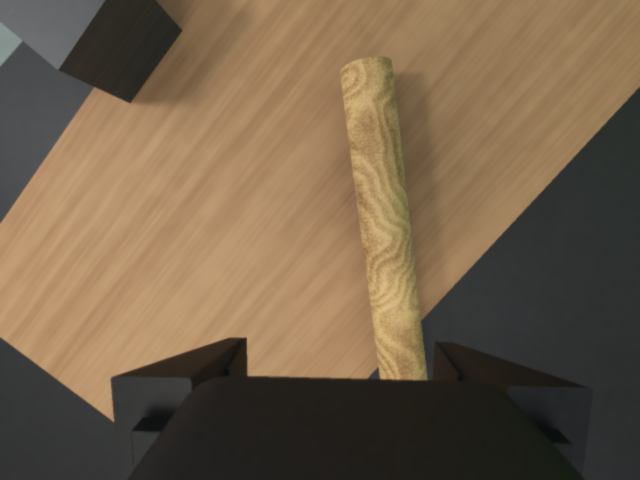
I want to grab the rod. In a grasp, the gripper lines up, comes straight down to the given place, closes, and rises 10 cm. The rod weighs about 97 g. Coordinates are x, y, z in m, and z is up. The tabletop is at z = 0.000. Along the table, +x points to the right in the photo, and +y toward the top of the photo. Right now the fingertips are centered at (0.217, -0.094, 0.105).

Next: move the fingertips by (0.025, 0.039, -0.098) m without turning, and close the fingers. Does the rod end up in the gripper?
Yes.

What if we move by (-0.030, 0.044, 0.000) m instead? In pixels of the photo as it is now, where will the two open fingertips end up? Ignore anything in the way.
(167, 245) and (359, 248)

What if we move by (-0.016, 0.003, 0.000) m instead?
(205, 347) and (391, 351)
